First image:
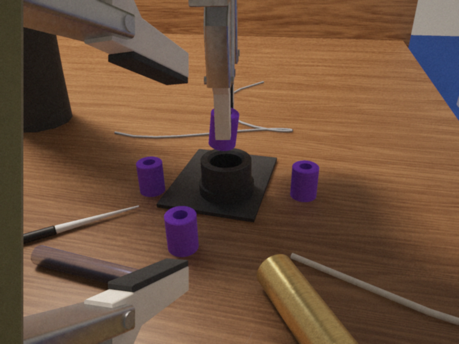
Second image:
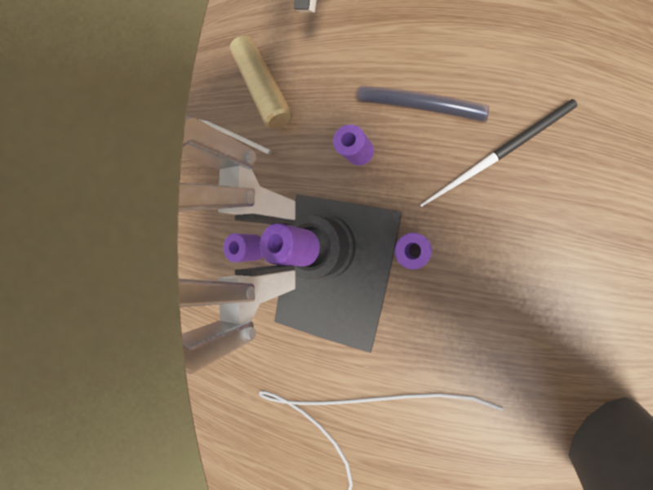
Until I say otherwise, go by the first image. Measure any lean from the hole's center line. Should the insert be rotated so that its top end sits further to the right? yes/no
no
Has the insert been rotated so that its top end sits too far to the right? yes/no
yes
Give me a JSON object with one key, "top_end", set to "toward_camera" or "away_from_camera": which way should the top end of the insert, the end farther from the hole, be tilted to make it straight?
{"top_end": "away_from_camera"}
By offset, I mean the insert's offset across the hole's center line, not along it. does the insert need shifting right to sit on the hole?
yes
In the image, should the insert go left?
No
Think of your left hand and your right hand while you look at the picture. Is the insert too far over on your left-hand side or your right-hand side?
It's too far over on the left-hand side.
